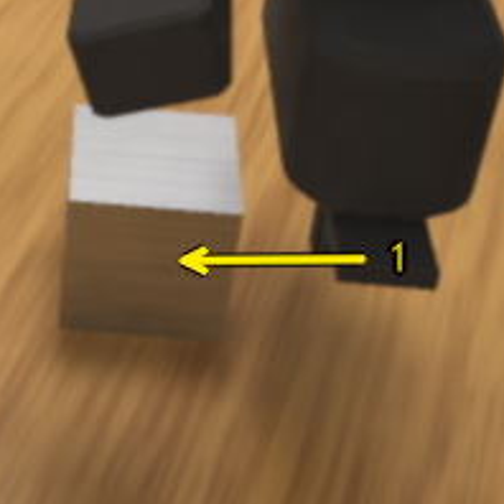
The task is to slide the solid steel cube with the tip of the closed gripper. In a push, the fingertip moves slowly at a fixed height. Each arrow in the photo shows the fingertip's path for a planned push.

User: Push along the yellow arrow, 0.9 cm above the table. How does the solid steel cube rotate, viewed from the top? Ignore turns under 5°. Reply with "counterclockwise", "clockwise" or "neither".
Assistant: neither
